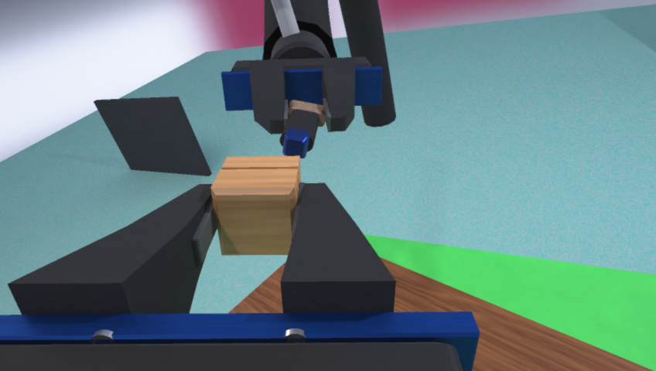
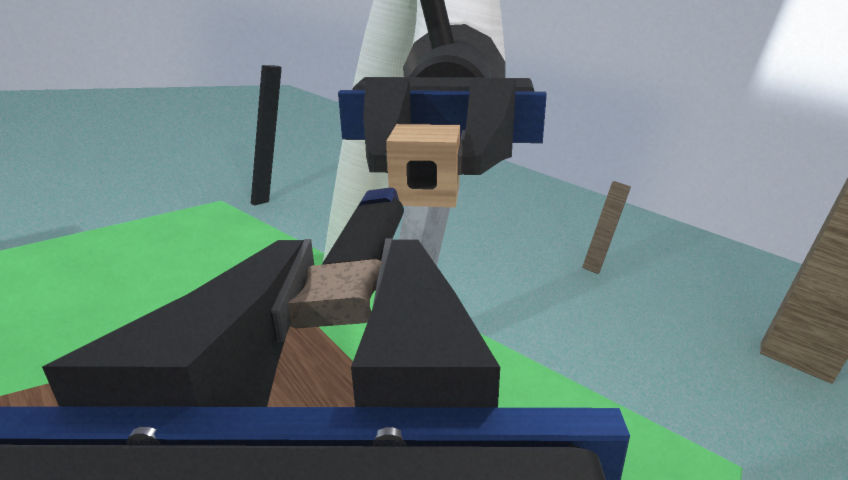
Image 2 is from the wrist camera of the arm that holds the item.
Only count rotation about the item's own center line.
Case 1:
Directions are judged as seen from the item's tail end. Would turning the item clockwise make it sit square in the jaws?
Yes

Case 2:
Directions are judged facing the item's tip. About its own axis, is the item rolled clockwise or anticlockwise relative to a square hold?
Clockwise

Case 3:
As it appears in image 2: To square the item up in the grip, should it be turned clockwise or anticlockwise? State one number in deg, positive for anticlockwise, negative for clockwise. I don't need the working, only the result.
-11
